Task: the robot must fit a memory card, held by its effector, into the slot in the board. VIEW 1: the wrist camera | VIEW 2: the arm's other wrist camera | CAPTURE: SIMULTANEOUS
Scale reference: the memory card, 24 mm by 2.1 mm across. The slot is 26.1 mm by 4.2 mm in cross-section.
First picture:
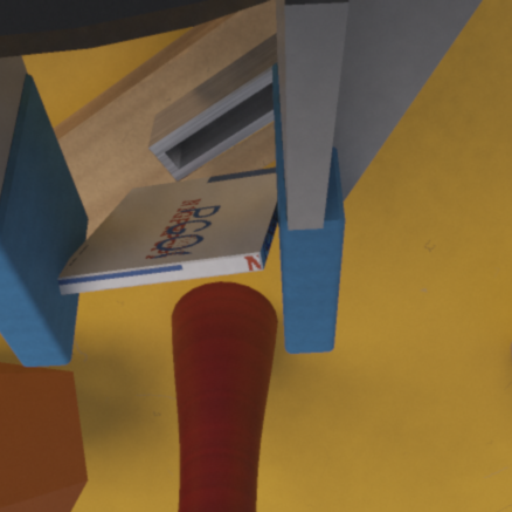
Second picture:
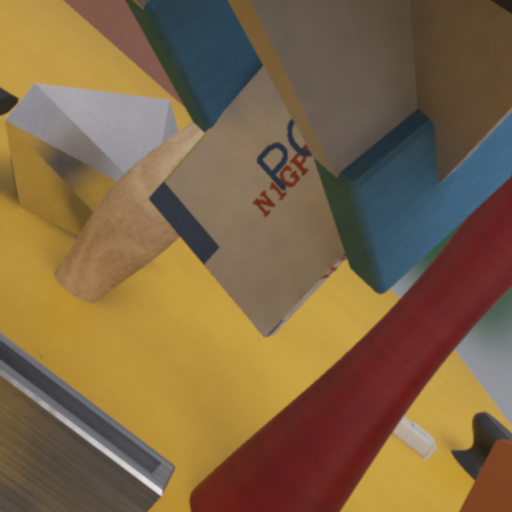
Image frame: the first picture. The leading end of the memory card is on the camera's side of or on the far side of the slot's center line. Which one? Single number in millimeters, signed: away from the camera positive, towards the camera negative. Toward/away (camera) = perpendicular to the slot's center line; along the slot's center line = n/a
-2.4
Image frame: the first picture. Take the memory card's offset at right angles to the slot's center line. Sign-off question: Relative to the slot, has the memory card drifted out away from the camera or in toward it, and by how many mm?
In toward the camera, 2.4 mm
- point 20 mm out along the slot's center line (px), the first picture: (226, 182)
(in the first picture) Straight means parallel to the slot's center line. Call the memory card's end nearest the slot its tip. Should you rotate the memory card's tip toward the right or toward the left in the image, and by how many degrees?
Toward the left, 9.3°
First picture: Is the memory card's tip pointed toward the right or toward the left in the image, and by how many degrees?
Toward the right, 9.3°
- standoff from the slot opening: 24.7 mm
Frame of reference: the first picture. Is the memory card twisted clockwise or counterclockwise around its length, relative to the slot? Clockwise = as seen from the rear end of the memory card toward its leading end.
clockwise
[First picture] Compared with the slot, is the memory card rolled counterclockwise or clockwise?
clockwise
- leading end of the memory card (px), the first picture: (211, 183)
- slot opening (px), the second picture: (76, 407)
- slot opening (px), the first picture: (229, 123)
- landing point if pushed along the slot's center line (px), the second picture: (69, 418)
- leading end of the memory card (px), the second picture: (209, 266)
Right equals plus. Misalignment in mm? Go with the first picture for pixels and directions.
-2.4 mm
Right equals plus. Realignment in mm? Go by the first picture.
2.4 mm
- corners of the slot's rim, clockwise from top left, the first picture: (164, 152), (285, 73), (298, 93), (178, 169)
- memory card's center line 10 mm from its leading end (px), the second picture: (260, 210)
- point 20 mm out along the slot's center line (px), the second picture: (186, 288)
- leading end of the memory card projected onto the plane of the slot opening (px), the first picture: (216, 109)
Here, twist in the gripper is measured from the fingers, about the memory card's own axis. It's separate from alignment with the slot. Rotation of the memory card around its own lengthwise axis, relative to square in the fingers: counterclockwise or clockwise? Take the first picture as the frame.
counterclockwise
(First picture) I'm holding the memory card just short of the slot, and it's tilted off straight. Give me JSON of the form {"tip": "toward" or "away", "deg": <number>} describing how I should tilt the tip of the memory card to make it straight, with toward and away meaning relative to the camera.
{"tip": "toward", "deg": 11.5}
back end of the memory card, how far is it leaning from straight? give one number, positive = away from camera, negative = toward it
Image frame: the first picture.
-11.5°
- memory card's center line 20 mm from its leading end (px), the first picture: (180, 234)
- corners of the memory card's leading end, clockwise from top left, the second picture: (147, 199), (158, 200), (272, 336), (263, 338)
